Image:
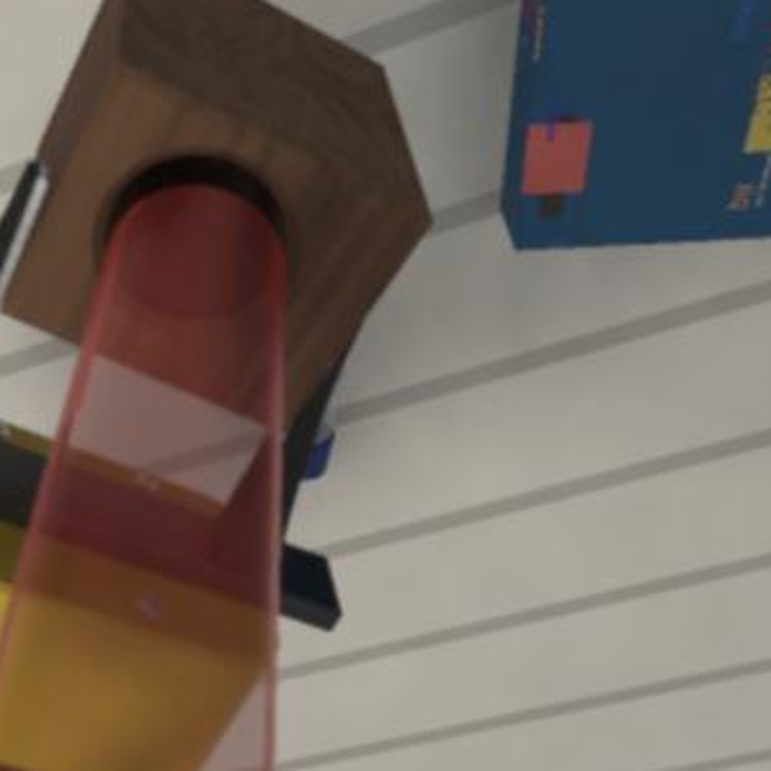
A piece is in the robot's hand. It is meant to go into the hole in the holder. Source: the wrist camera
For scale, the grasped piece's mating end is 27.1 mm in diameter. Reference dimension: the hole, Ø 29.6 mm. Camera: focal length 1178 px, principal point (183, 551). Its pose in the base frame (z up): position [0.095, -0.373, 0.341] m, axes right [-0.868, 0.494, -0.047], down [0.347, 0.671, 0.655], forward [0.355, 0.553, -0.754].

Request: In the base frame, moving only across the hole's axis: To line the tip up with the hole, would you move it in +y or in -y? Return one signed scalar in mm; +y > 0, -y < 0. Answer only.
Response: 2.4

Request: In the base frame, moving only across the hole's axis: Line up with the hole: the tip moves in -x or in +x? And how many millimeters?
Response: 1.3 mm +x

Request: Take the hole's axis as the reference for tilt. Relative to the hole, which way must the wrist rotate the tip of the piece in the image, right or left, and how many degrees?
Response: Left, 4 degrees

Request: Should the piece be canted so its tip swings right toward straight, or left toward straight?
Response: Left

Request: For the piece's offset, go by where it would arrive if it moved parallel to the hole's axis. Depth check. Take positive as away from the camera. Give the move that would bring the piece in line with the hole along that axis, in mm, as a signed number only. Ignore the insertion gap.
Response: +2.7

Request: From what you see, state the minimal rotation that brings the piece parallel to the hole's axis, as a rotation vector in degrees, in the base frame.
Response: [-4, -2, 0]

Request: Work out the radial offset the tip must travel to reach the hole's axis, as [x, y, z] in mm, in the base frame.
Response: [1.3, 2.4, -0.1]

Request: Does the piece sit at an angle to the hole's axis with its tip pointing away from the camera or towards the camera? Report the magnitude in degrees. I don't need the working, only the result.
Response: 3 degrees away
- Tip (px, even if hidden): (195, 268)
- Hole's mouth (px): (195, 248)
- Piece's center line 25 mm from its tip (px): (183, 352)
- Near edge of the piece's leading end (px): (195, 191)
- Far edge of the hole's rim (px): (195, 327)
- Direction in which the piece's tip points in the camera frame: [0.08, -0.64, 0.77]

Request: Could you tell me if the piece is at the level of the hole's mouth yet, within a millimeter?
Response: No
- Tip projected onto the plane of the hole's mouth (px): (195, 232)
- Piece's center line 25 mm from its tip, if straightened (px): (195, 359)
